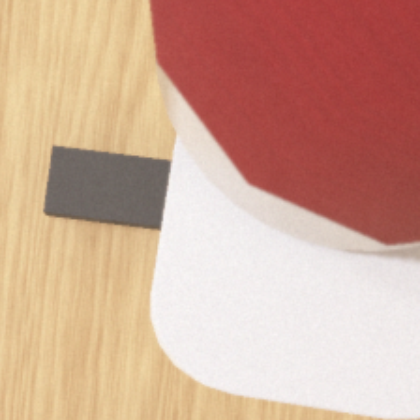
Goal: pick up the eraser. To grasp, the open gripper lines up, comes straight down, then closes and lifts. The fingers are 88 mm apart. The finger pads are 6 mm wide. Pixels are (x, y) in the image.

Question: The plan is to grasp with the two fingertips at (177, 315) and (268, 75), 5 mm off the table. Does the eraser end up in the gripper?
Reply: No
